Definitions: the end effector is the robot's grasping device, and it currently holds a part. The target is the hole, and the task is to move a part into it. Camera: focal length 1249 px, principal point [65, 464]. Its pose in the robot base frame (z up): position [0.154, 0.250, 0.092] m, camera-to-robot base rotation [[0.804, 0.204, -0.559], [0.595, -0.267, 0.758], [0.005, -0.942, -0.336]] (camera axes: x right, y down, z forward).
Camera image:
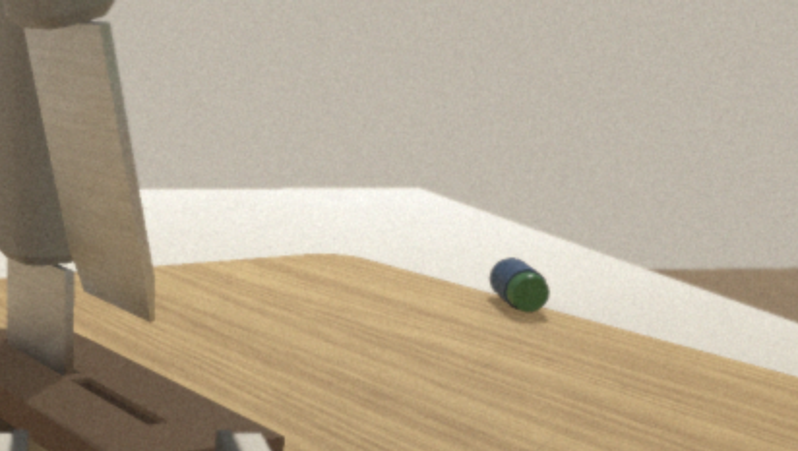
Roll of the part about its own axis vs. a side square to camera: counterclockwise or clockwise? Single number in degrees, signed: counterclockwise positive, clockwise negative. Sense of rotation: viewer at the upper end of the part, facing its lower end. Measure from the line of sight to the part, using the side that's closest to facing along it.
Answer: 25

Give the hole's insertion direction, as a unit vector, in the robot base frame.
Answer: [0.00, 0.00, -1.00]

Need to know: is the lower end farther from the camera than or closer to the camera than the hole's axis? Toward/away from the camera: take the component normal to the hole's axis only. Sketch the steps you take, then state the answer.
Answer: Lower end at [118, 305], hole at [116, 399]
Gap along the axis ≈ 15.8 mm
Pushed straight in, it lands at [116, 392]
Its miss has a component of 6.8 px farther from the camera
Scale that way ≈ 1.61 px/mm
Offset = 6.8 / 1.61 = 4.2 mm
=> farther

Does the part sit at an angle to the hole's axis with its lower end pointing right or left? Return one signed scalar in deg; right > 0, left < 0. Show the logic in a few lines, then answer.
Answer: Lower end at [118, 305]
30 mm back along its center line: [85, 134]
If it were straight, that would be at [121, 127]
The difference has a component of 35.7 px left
At about 6.08 px/mm, that's 35.7 / 6.08 = 5.9 mm
Its upper end leans asin(5.9 / 30) = 11° that way, so its lower end points right
=> 11

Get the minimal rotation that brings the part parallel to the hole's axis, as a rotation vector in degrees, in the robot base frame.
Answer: [-13, 5, 0]

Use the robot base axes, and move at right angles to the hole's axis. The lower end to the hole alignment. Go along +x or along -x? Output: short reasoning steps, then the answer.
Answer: Move right ≈ 0.1 mm, along [0.83, 0.56, 0.00]
Move farther from the camera ≈ -4.2 mm, along [-0.56, 0.83, 0.00]
x: 0.1 × 0.83 + -4.2 × -0.56 = 2.4 mm
=> +x

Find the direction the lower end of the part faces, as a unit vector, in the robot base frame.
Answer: [0.09, 0.22, -0.97]

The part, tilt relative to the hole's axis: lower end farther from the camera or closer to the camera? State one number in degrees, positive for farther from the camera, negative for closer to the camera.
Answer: 8

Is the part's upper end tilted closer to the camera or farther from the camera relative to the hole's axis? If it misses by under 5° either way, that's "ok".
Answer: closer

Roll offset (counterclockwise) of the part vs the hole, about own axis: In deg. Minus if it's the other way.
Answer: 1

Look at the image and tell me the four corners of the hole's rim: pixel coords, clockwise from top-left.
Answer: [74, 380], [87, 378], [164, 421], [149, 423]

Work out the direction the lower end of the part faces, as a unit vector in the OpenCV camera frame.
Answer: [0.20, 0.87, 0.44]

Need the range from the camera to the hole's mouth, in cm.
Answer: 21.9 cm
